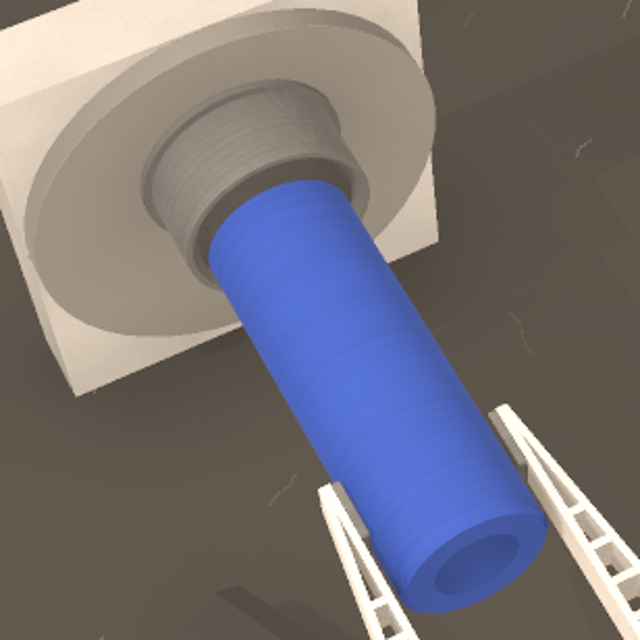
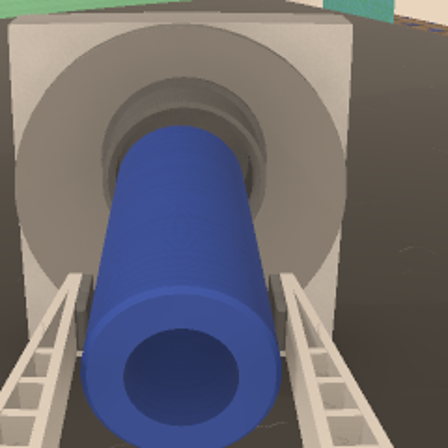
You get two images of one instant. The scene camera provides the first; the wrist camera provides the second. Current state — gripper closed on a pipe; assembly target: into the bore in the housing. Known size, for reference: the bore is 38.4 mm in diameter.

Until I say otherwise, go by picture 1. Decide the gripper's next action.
It's lined up and straight, so guide it straight in.
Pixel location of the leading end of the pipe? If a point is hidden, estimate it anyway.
(279, 235)
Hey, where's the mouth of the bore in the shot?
(279, 224)
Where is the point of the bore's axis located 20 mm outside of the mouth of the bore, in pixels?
(317, 287)
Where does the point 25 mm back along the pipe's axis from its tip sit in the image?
(327, 314)
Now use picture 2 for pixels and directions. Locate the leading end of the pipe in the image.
(180, 186)
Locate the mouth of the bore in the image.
(184, 181)
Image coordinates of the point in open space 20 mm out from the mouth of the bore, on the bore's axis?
(184, 208)
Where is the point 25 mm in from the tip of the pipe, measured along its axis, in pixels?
(180, 220)
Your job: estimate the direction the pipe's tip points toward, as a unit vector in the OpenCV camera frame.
[0.00, -0.36, 0.93]
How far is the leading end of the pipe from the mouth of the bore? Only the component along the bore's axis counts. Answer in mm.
2 mm
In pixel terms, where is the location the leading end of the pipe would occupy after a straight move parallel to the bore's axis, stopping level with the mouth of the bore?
(180, 184)
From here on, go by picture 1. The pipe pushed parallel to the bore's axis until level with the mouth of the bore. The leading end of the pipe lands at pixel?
(275, 228)
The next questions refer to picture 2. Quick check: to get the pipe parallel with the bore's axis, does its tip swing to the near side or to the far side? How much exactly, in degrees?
0 degrees
